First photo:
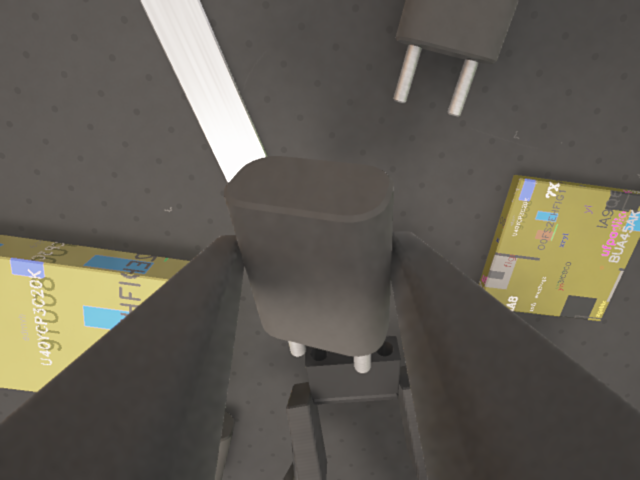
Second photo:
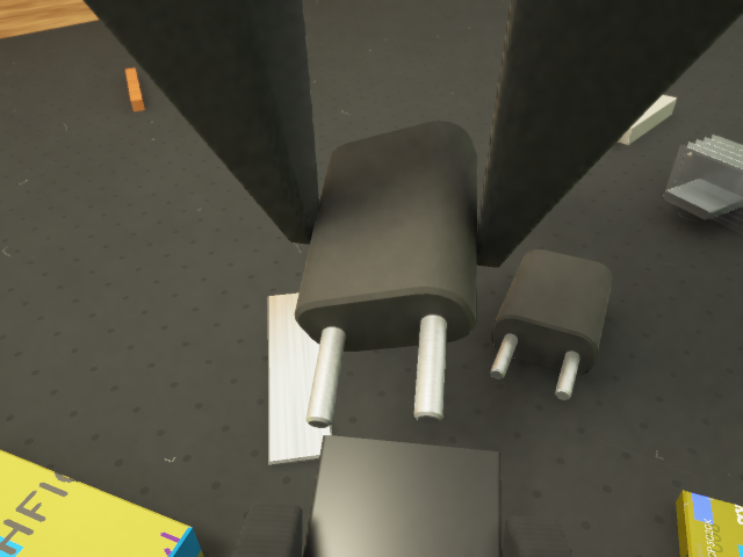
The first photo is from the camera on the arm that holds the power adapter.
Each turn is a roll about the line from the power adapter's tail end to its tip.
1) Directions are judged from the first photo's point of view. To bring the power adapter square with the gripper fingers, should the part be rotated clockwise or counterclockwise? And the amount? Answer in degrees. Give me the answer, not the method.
counterclockwise, 20°
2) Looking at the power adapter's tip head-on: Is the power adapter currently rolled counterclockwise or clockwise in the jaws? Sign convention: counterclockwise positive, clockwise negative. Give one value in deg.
20
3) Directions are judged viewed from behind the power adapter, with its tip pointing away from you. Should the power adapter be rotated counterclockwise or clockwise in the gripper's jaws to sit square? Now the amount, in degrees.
counterclockwise, 20°
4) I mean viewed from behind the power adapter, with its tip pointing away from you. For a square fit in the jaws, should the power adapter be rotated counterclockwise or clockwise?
counterclockwise
